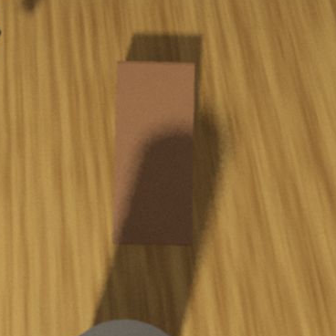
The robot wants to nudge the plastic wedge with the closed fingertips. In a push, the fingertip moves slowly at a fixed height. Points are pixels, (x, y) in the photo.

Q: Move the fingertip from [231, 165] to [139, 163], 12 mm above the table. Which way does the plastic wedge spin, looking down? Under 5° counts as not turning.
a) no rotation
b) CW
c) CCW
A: b
